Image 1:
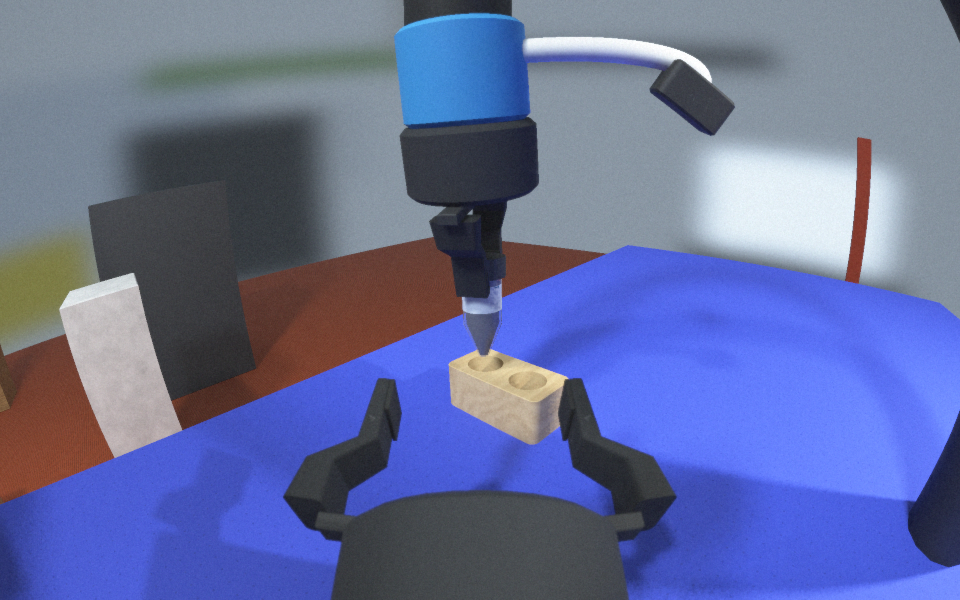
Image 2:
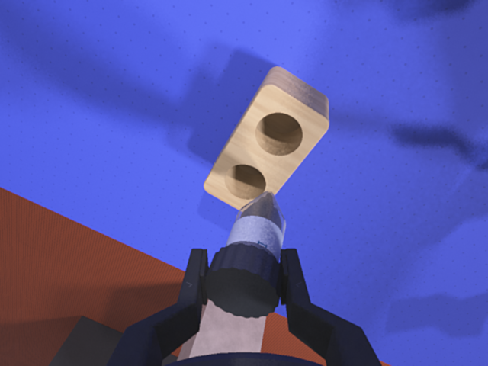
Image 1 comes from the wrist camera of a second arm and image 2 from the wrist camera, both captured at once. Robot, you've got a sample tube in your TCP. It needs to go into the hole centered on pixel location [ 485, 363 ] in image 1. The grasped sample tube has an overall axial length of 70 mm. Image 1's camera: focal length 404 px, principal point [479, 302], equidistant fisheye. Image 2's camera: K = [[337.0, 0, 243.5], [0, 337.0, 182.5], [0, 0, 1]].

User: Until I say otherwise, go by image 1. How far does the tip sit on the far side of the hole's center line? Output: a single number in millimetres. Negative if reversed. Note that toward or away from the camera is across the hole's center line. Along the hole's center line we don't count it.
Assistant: -17.5
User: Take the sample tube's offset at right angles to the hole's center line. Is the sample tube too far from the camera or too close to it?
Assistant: Too close to the camera, by 17.5 mm.
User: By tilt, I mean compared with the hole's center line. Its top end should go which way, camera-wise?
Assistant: Toward the camera.
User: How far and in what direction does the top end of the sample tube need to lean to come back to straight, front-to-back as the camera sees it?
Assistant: 2° toward the camera
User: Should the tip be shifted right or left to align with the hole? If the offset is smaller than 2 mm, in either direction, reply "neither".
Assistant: neither
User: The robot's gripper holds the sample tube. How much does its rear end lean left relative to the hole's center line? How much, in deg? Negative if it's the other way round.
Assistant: 1
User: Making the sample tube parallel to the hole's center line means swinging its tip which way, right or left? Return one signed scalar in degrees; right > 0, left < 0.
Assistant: -1
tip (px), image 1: [483, 355]
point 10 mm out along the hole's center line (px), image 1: [485, 351]
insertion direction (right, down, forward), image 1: [0.03, 0.95, 0.31]
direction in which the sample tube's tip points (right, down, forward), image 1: [0.04, 0.96, 0.28]
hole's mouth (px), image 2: [245, 182]
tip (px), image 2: [268, 195]
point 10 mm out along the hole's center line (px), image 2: [241, 191]
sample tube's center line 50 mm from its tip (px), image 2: [250, 258]
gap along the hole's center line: 15.5 mm
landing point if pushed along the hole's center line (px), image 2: [272, 180]
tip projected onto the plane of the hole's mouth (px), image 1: [484, 374]
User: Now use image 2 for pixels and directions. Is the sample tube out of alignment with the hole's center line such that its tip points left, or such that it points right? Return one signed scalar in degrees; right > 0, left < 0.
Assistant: 1
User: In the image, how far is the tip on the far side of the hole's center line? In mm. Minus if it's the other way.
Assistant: -7.2
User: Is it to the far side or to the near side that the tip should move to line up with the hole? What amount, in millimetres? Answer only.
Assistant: far side, 7.2 mm
